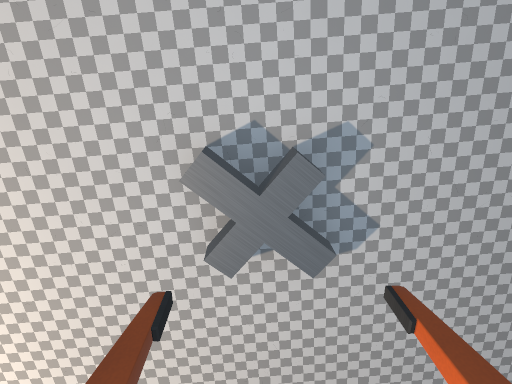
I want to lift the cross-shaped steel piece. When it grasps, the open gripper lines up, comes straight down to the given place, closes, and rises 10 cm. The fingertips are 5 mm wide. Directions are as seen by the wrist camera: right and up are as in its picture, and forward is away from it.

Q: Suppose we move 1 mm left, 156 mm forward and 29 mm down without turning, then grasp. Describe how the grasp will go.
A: A finger hits the cross-shaped steel piece on the way in.

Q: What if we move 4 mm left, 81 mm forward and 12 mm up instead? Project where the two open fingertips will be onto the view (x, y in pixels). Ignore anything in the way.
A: (204, 231) and (321, 228)

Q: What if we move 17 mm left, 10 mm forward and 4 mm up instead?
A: (134, 276) and (327, 271)

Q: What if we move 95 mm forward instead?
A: (213, 245) and (322, 243)

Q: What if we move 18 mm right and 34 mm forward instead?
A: (232, 270) and (389, 266)
